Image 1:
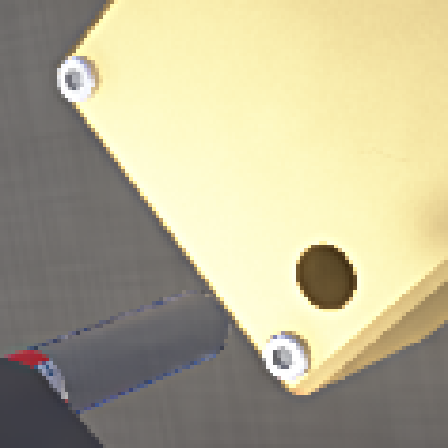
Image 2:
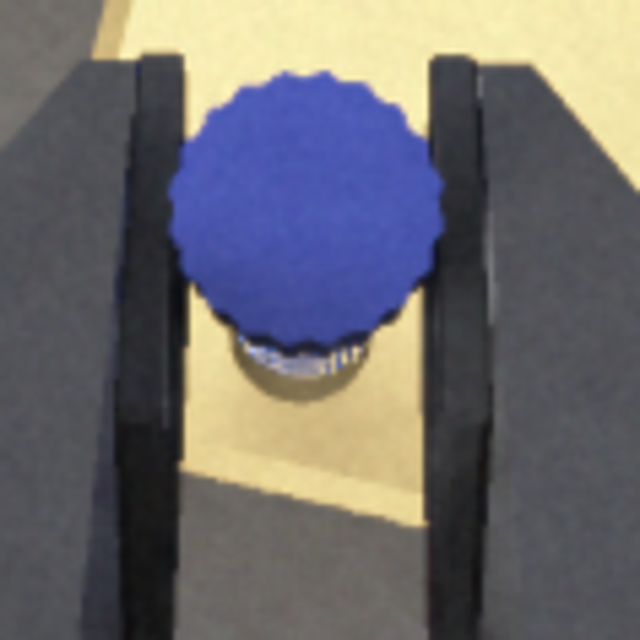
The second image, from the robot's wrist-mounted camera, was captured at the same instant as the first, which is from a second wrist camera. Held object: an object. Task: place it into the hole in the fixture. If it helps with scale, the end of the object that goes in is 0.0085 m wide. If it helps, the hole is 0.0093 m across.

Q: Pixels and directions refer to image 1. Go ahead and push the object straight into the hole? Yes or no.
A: Yes. It's lined up and straight, so guide it straight in.
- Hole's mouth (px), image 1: (325, 277)
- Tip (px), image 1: (202, 323)
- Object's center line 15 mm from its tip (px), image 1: (124, 353)
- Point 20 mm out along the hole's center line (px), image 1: (239, 311)
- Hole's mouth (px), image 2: (300, 330)
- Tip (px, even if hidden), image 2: (305, 301)
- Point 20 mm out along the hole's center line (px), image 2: (300, 312)
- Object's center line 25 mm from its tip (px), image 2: (305, 271)
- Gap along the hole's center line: 28 mm
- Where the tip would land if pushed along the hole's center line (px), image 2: (304, 328)
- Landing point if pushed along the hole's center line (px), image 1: (325, 275)
